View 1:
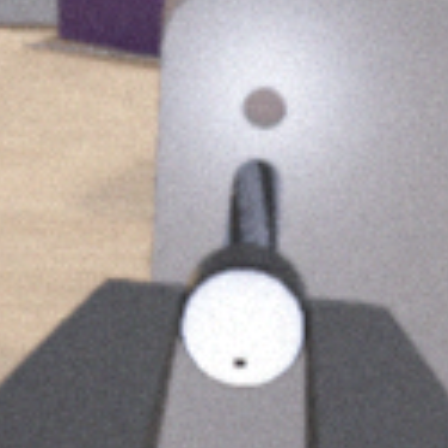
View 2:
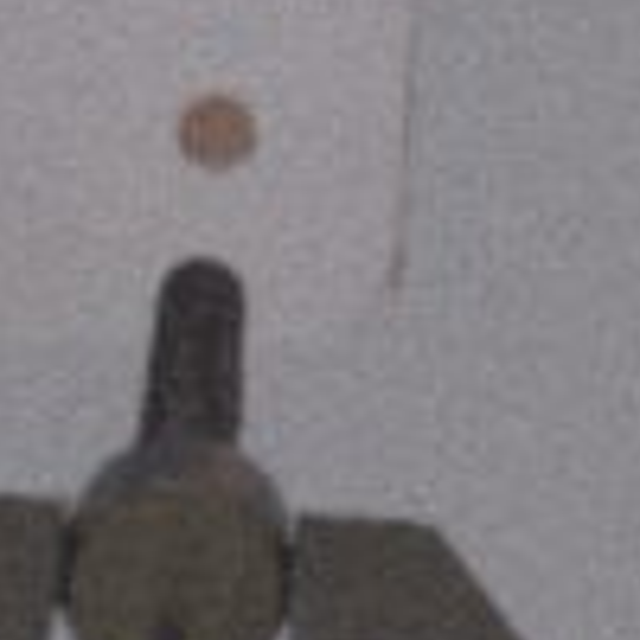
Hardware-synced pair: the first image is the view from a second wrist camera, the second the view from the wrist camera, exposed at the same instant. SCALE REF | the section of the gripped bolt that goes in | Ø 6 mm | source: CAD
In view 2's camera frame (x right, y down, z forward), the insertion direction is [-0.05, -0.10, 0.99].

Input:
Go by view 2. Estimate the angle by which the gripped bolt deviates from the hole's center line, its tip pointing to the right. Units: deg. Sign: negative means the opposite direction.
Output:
0

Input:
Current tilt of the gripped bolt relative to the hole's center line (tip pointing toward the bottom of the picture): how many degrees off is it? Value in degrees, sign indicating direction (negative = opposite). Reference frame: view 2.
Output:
-2

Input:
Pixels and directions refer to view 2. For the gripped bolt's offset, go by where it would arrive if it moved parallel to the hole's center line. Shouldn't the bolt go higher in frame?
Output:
Yes

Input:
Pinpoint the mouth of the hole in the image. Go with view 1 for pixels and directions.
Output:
[264, 108]

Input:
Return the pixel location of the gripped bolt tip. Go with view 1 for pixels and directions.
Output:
[257, 181]

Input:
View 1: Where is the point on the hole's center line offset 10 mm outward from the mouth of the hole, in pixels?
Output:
[262, 128]

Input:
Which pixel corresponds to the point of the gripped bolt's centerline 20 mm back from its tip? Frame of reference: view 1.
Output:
[251, 242]

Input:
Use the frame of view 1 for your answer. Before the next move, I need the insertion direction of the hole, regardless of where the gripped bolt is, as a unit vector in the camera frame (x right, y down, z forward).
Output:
[0.04, -0.20, 0.98]

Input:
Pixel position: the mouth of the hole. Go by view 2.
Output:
[216, 133]

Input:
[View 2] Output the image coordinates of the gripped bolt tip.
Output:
[201, 297]

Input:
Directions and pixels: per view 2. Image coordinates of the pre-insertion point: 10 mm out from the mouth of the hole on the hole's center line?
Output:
[213, 165]

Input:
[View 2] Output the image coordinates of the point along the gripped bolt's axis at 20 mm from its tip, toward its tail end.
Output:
[190, 420]

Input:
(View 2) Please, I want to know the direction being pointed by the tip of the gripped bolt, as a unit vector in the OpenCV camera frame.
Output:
[-0.05, -0.13, 0.99]

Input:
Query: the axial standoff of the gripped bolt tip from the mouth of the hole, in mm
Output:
37

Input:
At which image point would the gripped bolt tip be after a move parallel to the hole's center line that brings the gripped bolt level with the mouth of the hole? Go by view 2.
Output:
[215, 153]

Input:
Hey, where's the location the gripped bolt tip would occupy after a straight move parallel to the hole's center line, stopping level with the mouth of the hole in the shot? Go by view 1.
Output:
[265, 97]
